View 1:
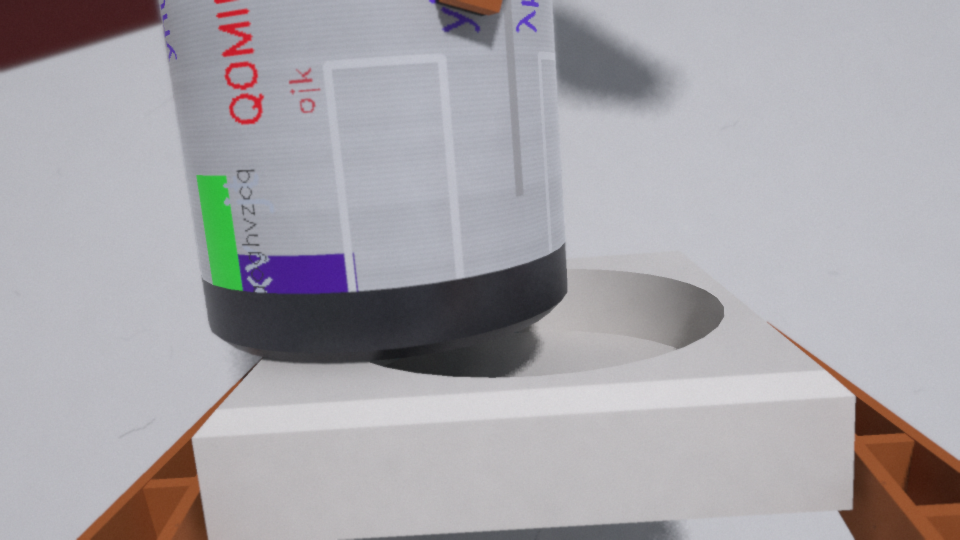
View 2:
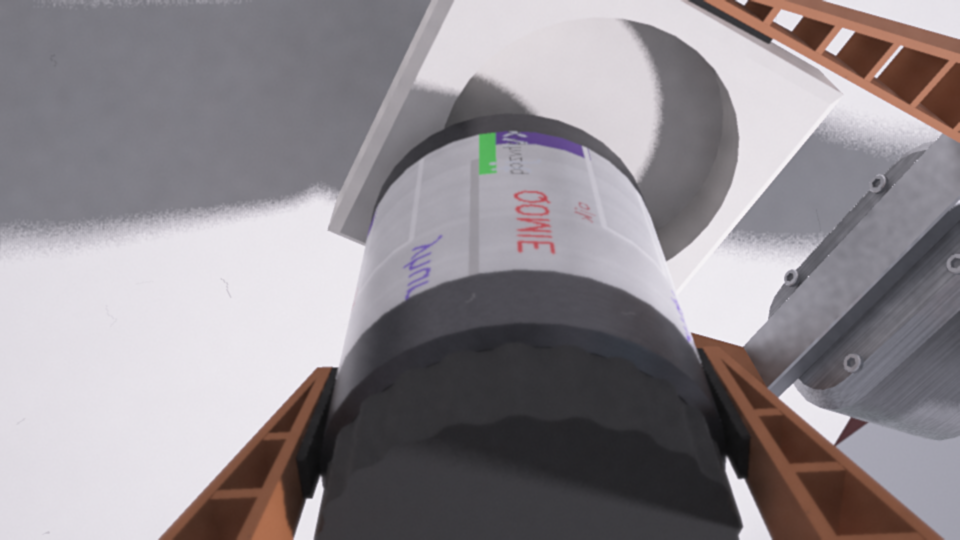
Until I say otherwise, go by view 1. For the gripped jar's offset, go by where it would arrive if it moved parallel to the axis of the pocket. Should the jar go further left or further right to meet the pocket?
right
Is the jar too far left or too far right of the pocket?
left
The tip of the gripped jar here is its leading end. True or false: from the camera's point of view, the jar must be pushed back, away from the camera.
False
